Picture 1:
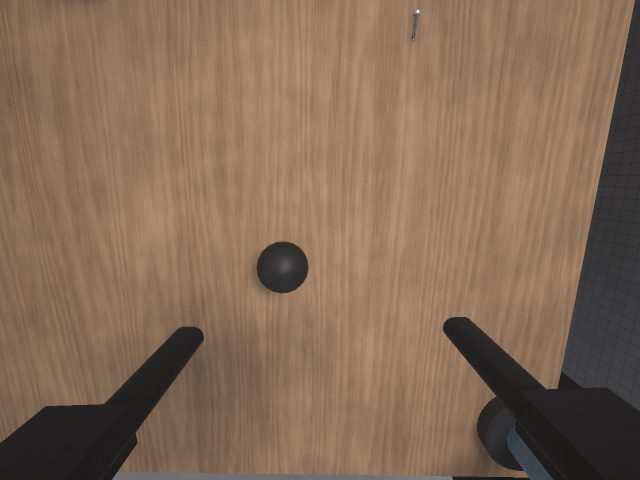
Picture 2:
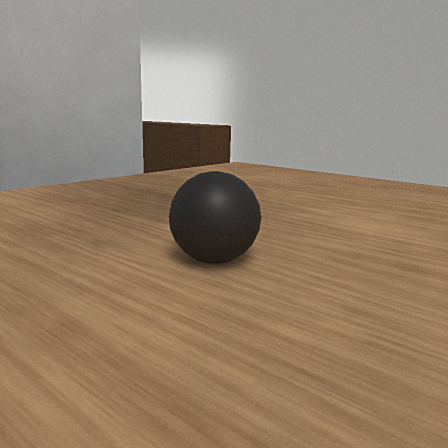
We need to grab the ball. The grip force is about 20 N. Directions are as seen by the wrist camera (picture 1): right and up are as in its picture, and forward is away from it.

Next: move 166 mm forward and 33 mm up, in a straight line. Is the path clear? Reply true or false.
false
